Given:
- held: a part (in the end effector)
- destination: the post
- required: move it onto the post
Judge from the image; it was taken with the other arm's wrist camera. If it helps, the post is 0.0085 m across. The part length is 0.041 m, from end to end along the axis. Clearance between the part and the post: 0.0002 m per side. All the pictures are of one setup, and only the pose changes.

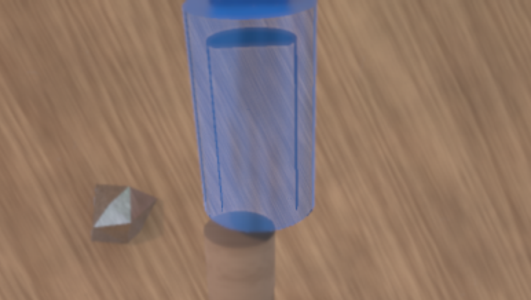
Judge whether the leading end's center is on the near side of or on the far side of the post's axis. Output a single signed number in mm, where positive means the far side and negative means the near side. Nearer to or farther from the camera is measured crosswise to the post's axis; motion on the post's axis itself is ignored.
0.3
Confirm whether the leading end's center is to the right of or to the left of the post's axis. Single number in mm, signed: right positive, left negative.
2.4
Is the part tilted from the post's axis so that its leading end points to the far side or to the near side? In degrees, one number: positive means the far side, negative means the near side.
-1
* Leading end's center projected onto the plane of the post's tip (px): (259, 227)
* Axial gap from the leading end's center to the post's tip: 2.9 mm

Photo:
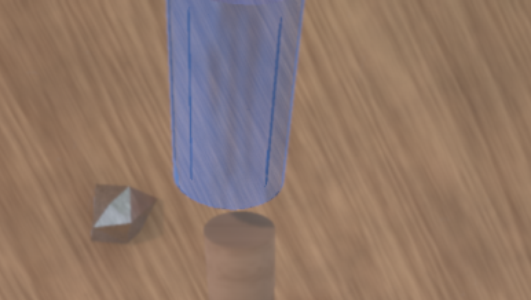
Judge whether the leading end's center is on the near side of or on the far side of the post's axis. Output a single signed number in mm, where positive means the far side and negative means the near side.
2.2
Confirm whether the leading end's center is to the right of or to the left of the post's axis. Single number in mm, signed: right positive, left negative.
-1.0
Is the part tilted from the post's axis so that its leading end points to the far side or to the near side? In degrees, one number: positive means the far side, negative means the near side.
8
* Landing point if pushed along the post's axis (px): (231, 219)
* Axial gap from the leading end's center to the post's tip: 5.5 mm

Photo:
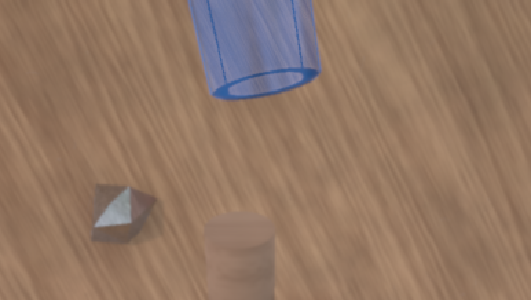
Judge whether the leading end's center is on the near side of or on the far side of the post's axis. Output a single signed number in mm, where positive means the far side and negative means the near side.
6.8
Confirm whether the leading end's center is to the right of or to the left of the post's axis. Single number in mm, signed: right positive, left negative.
3.3
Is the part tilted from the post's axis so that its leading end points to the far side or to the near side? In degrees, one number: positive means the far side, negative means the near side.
-6
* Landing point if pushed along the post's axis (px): (265, 200)
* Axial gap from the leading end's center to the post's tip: 14.5 mm
